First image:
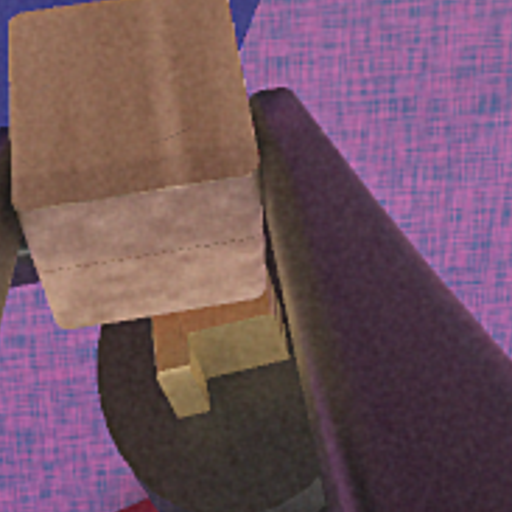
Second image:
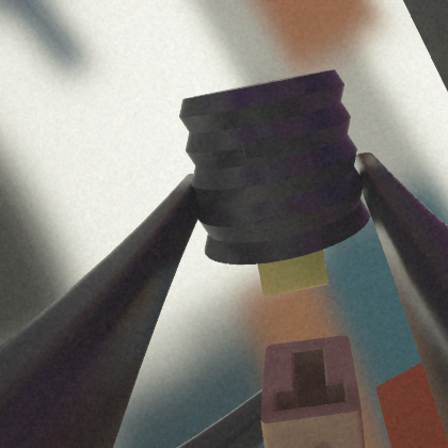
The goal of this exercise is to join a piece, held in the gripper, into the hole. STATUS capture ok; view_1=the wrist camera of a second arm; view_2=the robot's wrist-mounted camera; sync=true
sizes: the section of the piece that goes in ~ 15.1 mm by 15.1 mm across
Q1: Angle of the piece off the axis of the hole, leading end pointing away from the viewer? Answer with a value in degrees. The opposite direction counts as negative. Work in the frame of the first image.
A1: 5
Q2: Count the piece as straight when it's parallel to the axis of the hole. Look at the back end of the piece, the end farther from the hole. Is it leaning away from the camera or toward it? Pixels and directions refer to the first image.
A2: Toward it
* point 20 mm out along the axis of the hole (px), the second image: (299, 298)
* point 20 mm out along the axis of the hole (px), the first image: (166, 297)
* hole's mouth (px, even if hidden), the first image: (150, 215)
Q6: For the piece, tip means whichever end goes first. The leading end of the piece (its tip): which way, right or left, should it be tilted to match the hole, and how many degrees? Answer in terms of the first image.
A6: Right, 8°
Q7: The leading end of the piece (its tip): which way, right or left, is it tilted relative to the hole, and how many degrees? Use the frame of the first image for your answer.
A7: Left, 8°
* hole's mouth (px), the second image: (309, 374)
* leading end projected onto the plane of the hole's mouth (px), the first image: (197, 210)
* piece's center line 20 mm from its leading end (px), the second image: (281, 195)
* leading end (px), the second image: (297, 276)
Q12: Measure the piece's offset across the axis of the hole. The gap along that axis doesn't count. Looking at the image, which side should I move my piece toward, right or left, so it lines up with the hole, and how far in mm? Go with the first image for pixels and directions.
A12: Left, 5.1 mm
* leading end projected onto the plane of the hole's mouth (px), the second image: (306, 357)
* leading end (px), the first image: (209, 301)
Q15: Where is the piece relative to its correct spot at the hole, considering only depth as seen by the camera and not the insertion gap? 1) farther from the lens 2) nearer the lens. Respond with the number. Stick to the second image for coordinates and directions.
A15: 1
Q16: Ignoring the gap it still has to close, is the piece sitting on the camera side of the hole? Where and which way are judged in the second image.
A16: No
